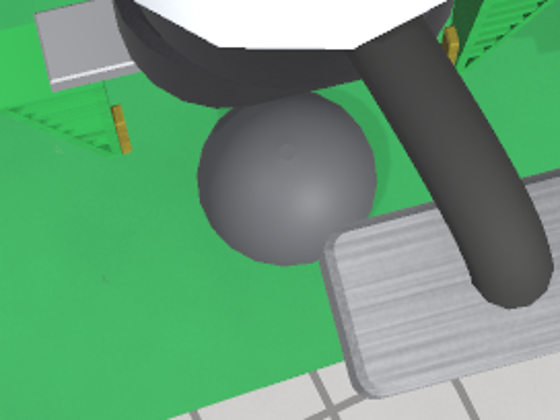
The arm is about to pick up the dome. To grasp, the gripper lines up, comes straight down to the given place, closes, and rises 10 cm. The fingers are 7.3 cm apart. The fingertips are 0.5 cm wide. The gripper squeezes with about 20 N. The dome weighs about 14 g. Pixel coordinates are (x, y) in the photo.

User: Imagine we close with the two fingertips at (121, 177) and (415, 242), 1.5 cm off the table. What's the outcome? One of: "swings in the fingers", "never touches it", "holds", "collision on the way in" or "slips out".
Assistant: slips out
